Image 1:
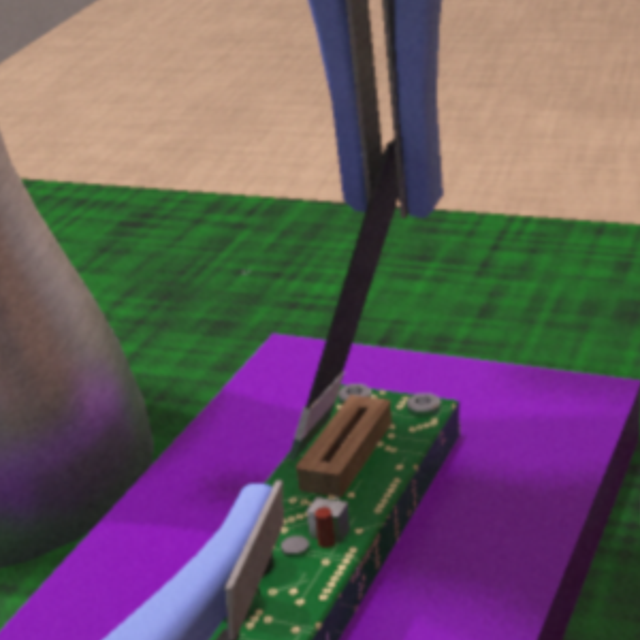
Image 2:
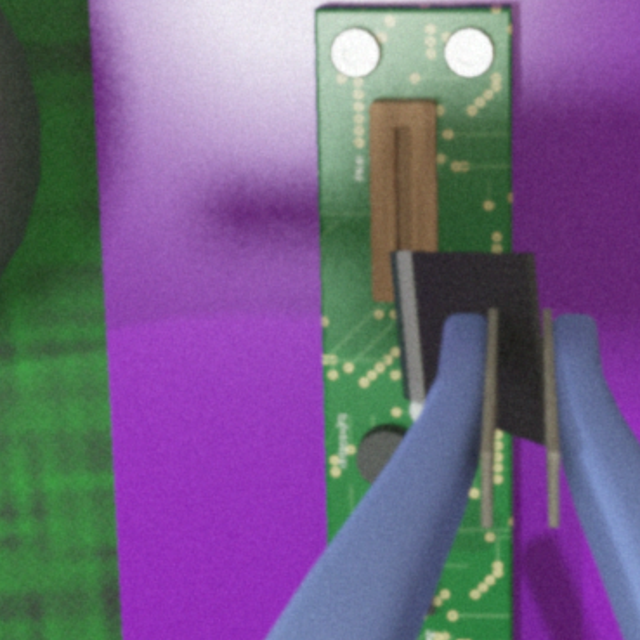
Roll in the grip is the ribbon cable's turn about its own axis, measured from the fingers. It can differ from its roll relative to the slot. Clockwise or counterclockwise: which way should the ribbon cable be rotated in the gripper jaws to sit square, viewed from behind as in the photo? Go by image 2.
Clockwise
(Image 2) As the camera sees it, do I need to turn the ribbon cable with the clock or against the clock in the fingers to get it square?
with
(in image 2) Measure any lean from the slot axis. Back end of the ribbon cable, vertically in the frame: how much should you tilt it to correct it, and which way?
12°, down
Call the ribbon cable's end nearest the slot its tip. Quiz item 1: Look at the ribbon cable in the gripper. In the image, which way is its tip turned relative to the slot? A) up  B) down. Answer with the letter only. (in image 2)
B
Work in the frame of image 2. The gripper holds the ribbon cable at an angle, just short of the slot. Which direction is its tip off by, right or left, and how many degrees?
Left, 18 degrees
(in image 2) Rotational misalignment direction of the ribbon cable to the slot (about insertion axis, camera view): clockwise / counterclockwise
counterclockwise
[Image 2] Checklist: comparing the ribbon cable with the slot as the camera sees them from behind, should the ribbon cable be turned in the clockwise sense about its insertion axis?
Yes
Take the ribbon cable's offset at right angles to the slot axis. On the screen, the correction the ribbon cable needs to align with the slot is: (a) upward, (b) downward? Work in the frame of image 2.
(a) upward
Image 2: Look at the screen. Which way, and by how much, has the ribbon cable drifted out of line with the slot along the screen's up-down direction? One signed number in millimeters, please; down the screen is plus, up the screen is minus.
+14 mm
